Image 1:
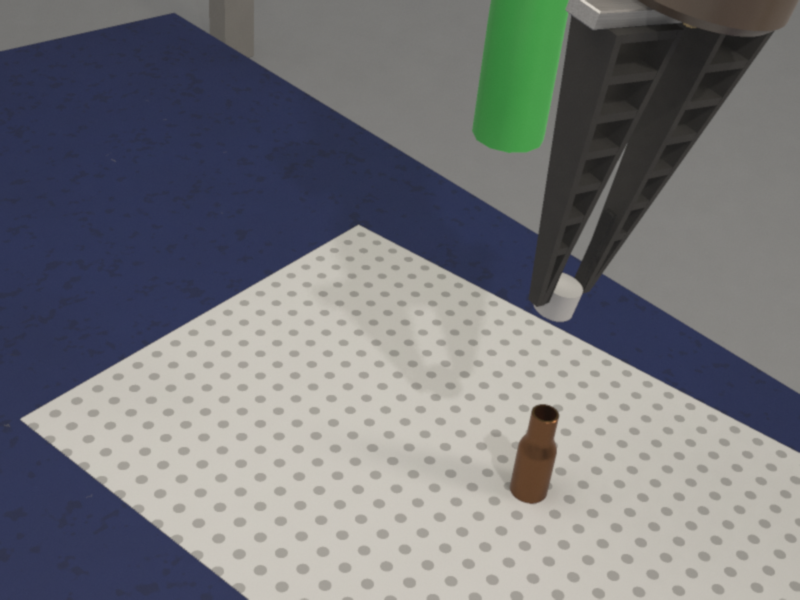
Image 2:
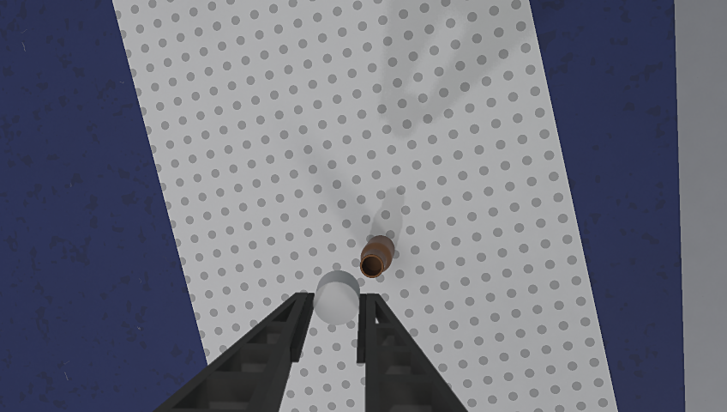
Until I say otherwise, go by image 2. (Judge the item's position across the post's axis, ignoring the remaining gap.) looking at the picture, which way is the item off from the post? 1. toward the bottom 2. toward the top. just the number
2

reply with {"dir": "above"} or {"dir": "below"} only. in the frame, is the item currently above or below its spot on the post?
{"dir": "above"}

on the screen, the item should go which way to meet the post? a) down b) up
a

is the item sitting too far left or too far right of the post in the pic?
too far left

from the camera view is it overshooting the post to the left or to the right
to the left

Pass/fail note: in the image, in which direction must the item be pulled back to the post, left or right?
Right

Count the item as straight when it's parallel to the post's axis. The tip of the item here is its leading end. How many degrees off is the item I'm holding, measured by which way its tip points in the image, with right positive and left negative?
-6.8°

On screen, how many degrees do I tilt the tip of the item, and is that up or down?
6.9°, down

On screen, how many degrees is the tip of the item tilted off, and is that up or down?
6.9°, up
